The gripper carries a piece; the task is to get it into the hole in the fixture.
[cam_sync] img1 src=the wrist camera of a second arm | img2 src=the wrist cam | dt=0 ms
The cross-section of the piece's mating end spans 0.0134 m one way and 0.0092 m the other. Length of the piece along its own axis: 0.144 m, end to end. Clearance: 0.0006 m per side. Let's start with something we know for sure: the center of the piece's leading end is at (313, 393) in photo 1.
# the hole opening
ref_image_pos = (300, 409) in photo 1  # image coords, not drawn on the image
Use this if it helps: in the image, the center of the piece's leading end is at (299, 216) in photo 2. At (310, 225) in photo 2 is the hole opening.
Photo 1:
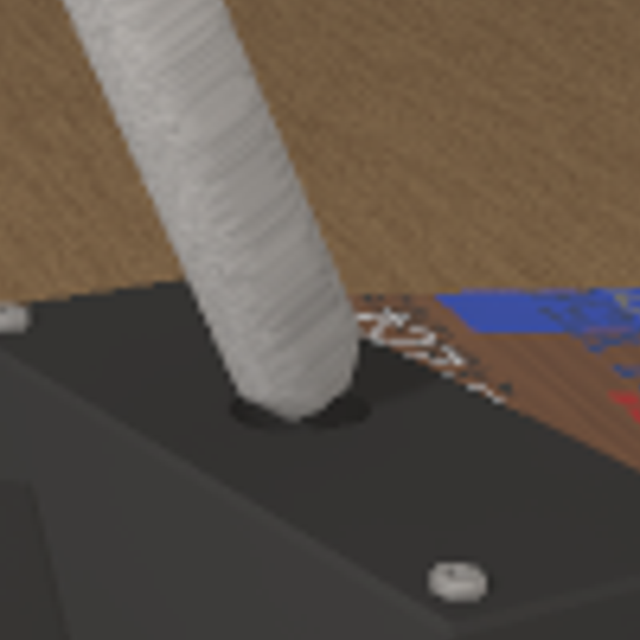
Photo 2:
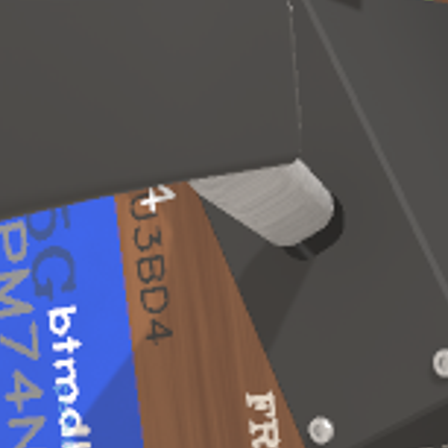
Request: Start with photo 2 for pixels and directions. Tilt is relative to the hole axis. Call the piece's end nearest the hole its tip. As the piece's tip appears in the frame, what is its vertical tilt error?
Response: Tip tilted down
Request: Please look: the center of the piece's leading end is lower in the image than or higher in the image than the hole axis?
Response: higher
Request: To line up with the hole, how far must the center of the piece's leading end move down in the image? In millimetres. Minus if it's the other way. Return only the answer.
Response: 1.5
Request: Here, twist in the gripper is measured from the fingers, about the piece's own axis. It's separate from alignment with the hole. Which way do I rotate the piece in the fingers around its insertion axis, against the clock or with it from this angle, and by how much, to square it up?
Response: With the clock, 34°
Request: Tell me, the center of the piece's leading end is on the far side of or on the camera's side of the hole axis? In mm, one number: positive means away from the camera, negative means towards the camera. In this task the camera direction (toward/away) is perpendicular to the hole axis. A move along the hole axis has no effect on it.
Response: 0.9
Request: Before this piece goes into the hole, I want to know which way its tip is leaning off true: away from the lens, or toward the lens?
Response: Away from the lens
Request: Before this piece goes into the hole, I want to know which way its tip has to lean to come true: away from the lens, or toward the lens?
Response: Toward the lens
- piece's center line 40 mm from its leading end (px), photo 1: (155, 29)
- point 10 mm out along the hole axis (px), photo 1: (308, 309)
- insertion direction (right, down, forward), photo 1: [-0.05, 0.97, 0.24]
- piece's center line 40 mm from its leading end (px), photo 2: (258, 181)
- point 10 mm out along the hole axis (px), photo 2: (276, 224)
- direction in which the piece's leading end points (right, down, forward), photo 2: [0.29, 0.17, 0.94]
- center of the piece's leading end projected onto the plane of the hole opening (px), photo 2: (306, 216)
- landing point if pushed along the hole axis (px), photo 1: (312, 415)
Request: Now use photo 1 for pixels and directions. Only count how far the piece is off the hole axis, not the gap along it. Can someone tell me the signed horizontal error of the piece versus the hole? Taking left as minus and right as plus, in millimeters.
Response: +1.2 mm
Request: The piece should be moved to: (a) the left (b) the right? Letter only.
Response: a
